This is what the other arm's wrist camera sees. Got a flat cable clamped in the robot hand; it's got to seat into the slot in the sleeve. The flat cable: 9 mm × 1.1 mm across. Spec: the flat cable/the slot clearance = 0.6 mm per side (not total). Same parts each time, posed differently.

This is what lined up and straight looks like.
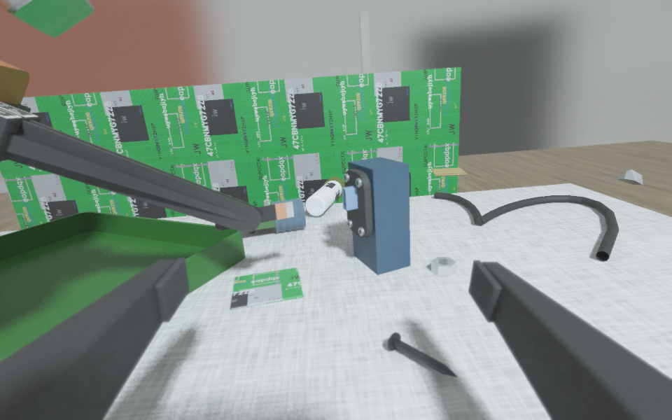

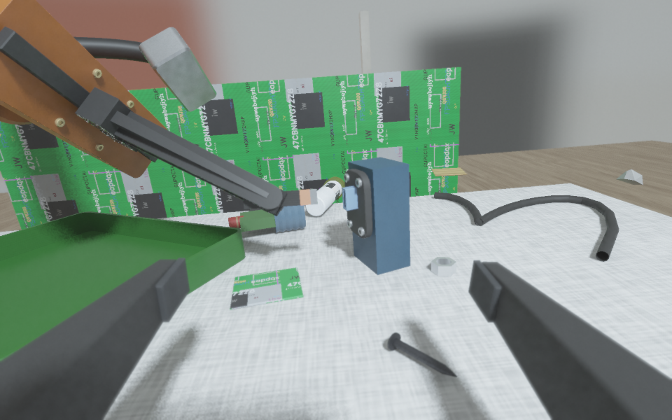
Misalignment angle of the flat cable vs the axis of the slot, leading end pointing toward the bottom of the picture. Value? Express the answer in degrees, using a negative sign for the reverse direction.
6
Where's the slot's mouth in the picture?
(344, 199)
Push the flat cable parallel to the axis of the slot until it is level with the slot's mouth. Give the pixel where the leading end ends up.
(343, 191)

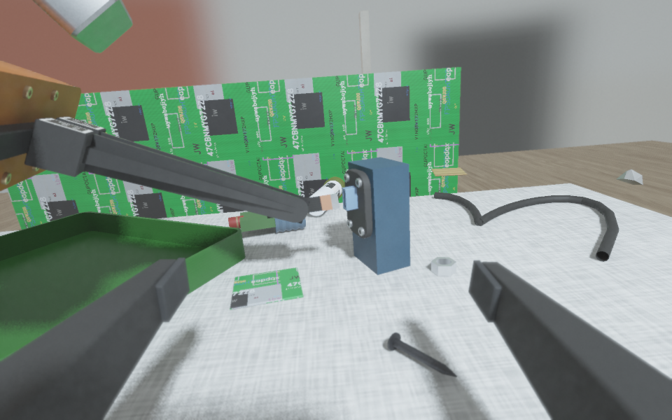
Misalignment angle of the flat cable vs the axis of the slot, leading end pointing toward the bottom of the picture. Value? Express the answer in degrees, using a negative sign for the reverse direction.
2
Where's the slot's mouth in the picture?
(344, 199)
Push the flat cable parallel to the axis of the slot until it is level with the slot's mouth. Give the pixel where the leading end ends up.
(348, 199)

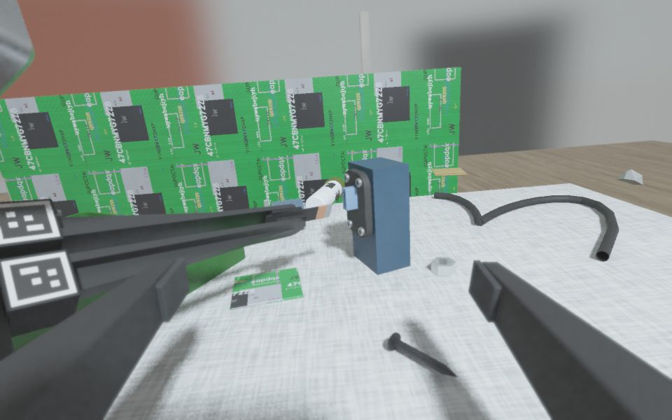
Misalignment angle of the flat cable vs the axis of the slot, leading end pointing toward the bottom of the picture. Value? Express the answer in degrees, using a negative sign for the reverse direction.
0
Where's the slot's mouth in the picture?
(344, 199)
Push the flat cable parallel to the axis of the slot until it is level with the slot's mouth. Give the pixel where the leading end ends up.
(346, 207)

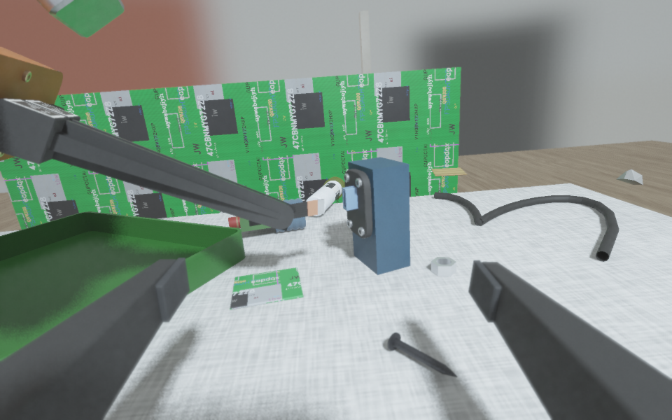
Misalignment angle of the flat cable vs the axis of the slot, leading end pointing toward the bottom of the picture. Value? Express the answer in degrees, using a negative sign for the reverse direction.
1
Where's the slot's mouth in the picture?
(344, 199)
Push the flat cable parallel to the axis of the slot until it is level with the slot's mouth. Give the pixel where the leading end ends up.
(347, 201)

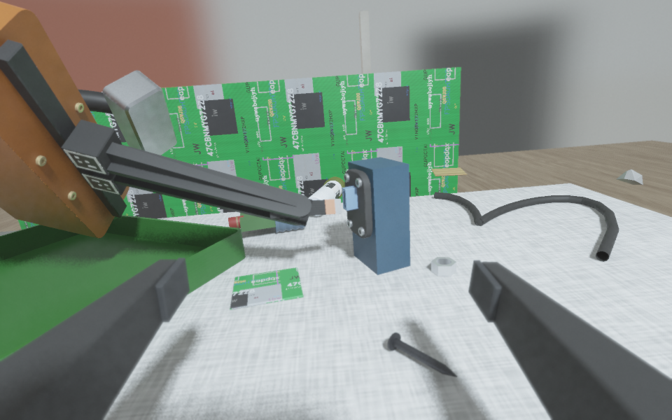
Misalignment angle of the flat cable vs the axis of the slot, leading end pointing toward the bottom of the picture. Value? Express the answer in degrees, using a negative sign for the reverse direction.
7
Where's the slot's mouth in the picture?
(344, 199)
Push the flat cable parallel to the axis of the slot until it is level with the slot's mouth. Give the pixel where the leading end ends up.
(344, 205)
